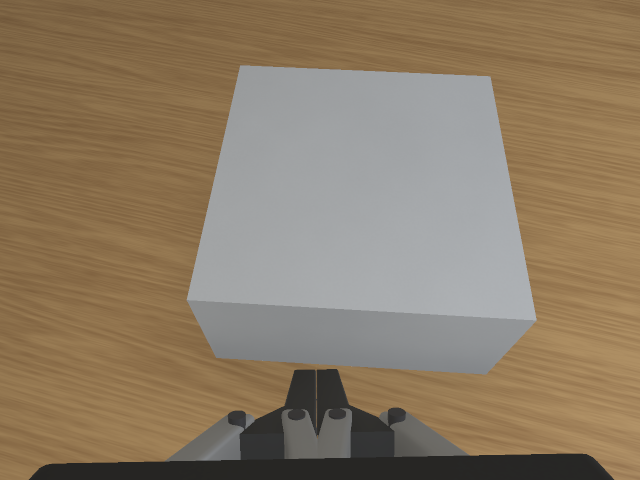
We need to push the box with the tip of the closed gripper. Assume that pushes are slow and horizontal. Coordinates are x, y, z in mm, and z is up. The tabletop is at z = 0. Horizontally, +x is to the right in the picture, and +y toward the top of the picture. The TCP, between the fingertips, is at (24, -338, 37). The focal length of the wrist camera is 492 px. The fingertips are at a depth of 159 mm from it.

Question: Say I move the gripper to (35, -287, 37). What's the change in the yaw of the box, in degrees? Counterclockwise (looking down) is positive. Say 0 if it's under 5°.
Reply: 0

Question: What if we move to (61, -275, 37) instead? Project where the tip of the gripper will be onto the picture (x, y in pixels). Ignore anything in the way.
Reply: (411, 235)
